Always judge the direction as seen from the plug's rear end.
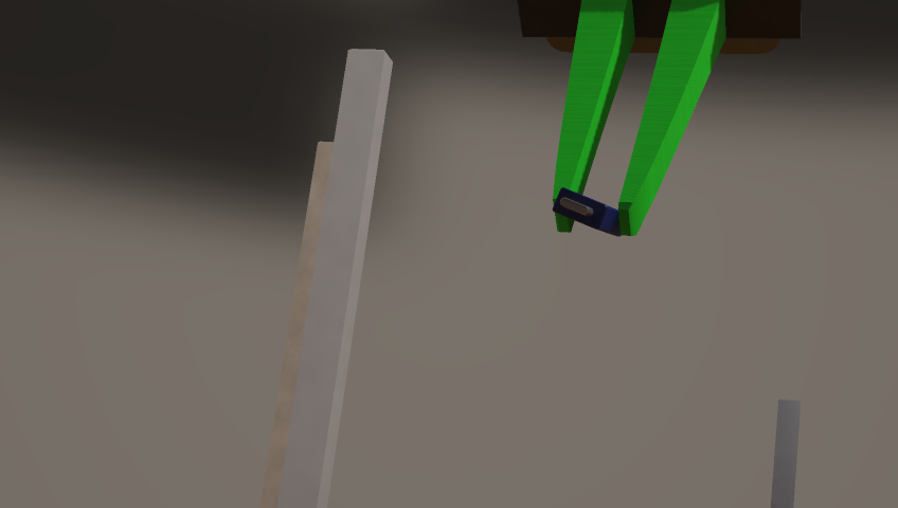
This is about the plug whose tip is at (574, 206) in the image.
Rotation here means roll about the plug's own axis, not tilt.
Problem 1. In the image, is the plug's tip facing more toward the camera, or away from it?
toward
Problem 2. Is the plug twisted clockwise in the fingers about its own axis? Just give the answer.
no
